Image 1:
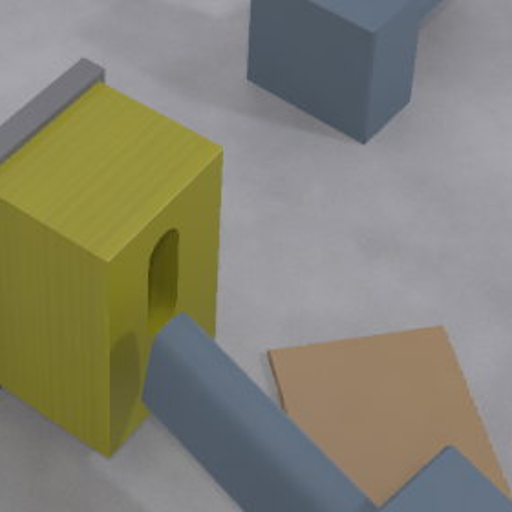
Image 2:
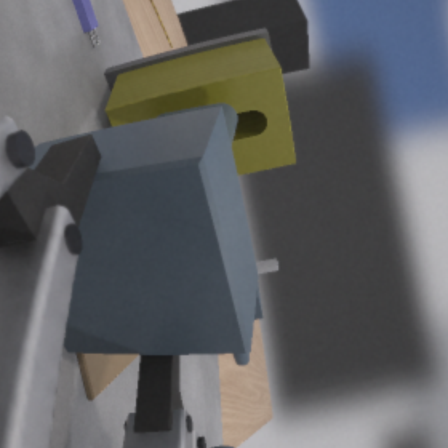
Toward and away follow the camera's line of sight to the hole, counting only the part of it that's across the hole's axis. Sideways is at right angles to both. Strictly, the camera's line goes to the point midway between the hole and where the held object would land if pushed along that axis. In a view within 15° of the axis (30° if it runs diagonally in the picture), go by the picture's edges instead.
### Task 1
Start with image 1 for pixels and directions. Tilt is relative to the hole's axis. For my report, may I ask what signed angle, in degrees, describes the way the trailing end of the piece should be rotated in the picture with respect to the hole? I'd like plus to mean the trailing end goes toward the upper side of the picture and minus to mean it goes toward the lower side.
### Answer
+13°

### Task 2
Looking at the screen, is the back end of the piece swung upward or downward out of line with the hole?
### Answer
downward

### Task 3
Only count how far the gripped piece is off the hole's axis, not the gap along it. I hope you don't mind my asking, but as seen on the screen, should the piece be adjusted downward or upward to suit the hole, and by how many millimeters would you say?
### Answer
Upward, 16.7 mm

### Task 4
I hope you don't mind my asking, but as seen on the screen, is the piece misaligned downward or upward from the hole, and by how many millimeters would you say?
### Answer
Downward, 16.7 mm
